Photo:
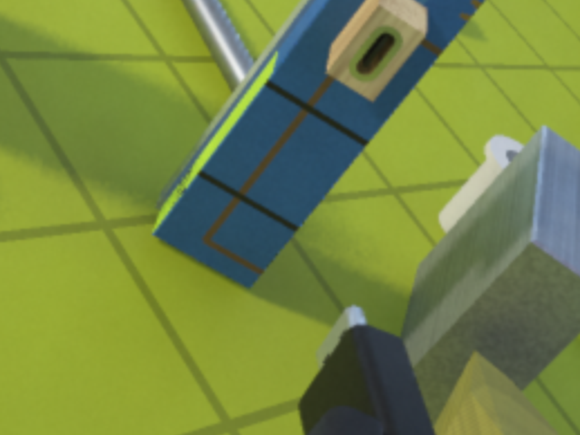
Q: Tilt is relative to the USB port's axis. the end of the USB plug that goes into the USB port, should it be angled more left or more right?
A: right
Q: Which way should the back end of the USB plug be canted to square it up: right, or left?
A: It should be canted left.
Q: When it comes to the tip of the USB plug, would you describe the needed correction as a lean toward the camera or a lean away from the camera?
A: Toward
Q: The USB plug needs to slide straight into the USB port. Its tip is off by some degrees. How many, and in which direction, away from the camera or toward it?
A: 4.3 degrees, away from the camera.
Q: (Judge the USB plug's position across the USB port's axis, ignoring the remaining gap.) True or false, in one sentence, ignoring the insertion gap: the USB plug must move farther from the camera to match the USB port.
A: False, it must not move farther from the camera.
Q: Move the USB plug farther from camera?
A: No
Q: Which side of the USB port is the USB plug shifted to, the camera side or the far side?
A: The far side, 3.6 mm.
